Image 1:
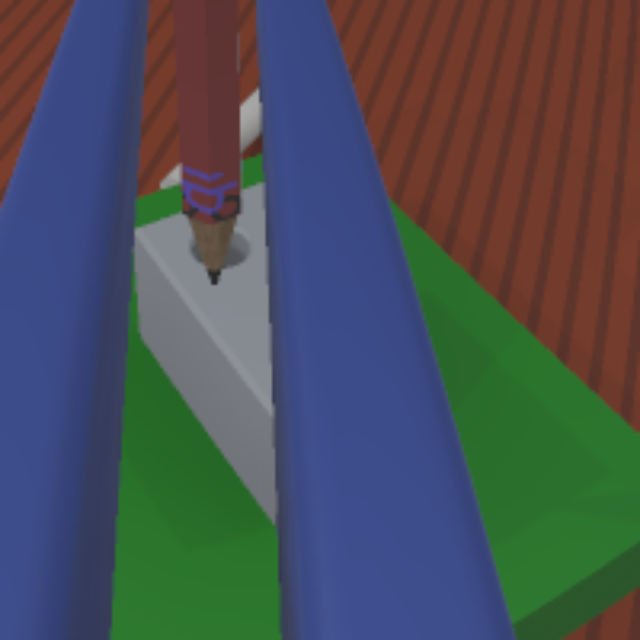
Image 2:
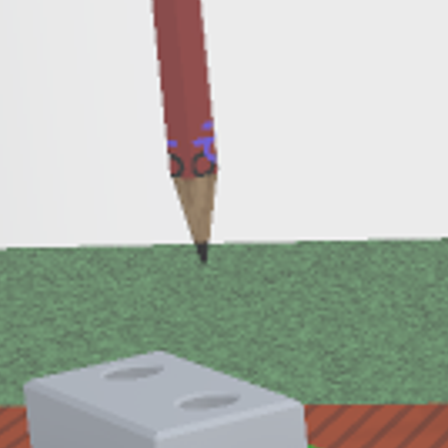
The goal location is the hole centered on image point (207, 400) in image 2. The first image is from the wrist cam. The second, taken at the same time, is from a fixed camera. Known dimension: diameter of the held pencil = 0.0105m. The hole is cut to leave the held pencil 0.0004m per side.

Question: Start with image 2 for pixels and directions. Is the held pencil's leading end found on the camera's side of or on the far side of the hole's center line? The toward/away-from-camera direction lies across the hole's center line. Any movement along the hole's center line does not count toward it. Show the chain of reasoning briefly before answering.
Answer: Image 2: leading end at (203, 262), hole at (207, 400)
Image 1: leading end at (214, 282), hole at (221, 245)
Let g be the gap along the axis, d the offset away from image 2's camera, and s the offset to the right in image 2
s ≈ 2.2 mm
In image 2 it looks 26.8 mm out along the axis: 0.97 g + 0.25 d = 26.8
In image 1 it looks -6.3 mm out along the axis: 0.72 g - 0.7 d - 0.02 s = -6.3
Solving: g = 20.0 mm, d = 29.5 mm
=> far side
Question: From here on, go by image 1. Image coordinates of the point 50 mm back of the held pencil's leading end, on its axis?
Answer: (207, 35)
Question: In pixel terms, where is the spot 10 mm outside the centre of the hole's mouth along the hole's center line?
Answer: (220, 208)
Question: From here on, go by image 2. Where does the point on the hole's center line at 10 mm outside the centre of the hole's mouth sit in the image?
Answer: (201, 348)
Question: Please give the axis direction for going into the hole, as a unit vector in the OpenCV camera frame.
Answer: [0.09, 0.96, 0.28]
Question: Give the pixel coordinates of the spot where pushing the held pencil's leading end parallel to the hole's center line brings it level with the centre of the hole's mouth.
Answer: (214, 361)
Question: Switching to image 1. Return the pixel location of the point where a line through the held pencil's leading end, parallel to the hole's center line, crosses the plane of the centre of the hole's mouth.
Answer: (216, 358)
